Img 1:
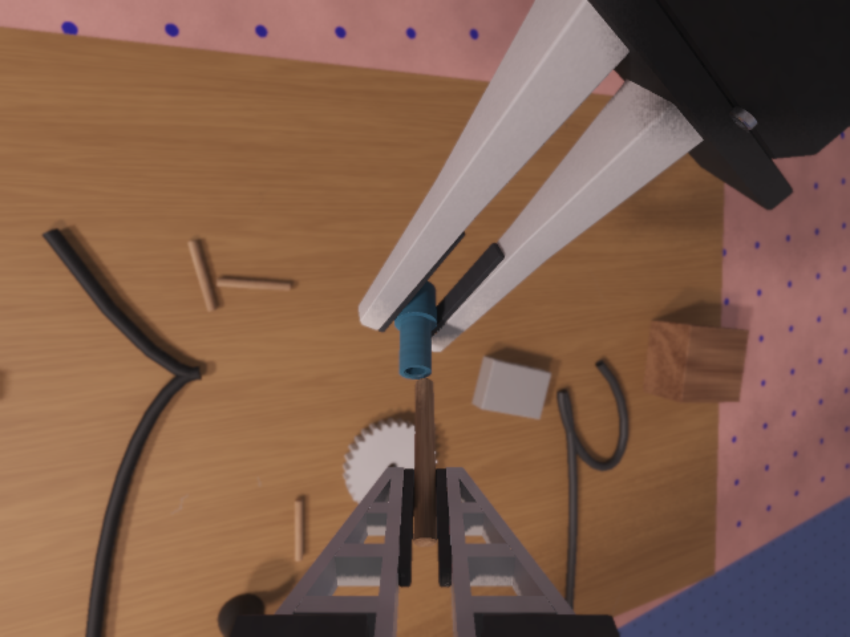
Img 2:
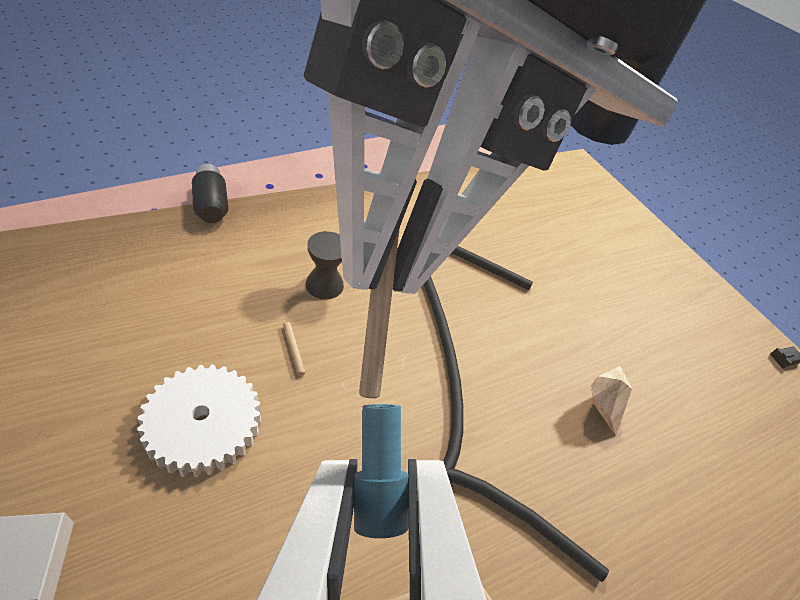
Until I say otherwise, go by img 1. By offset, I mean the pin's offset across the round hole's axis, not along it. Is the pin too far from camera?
Yes
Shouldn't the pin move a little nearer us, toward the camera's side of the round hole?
Yes
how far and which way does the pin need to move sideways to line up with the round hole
2.2 mm left
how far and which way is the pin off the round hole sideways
2.2 mm right
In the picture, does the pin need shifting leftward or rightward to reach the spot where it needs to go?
It needs shifting leftward.
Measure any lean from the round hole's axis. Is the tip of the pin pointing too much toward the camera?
No
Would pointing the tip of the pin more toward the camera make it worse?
No
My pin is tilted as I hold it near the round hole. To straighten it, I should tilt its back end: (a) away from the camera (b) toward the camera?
a
